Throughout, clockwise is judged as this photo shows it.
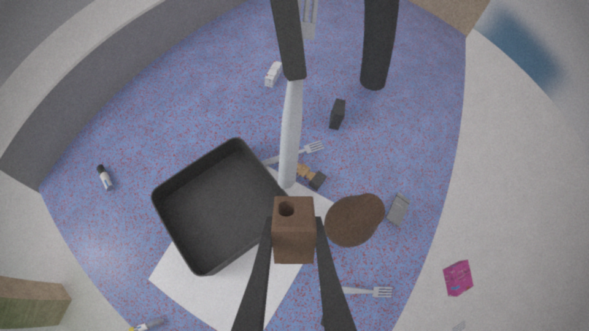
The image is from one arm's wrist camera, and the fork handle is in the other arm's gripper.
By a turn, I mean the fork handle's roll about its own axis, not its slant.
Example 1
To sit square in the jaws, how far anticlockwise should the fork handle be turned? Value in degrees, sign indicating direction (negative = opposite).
-23
